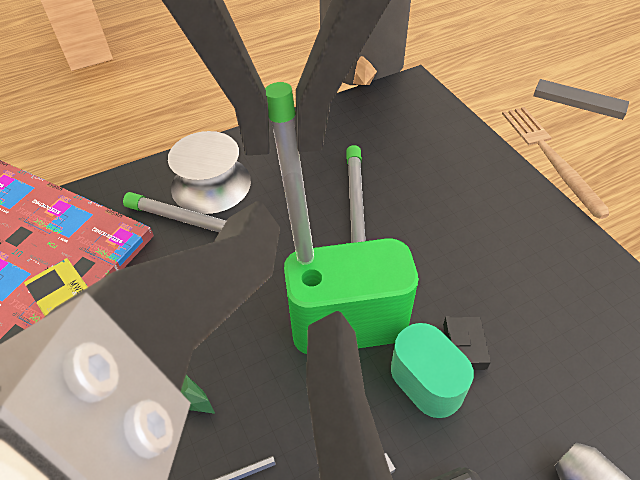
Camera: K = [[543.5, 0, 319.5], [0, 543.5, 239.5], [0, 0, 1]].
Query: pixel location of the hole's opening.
(311, 277)
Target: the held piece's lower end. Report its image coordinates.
(305, 258)
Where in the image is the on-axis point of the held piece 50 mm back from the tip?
(293, 182)
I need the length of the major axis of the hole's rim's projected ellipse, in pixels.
21 px
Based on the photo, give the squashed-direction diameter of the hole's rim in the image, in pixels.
17 px
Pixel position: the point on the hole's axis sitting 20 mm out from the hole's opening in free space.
(310, 252)
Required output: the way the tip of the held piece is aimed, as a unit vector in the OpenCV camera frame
[0.09, 0.67, 0.74]
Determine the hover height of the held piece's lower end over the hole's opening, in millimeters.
3.8 mm
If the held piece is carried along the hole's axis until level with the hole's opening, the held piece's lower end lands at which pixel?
(306, 263)
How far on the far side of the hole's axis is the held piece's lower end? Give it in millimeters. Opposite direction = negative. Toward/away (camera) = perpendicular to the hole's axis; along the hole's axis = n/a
9.1
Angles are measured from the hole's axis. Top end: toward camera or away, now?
away
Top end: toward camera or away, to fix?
toward
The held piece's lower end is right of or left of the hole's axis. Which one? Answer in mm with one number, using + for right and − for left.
-2.3
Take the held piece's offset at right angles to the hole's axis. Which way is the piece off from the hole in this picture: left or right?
left
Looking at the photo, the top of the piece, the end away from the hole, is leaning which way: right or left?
left
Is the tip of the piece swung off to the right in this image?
Yes.
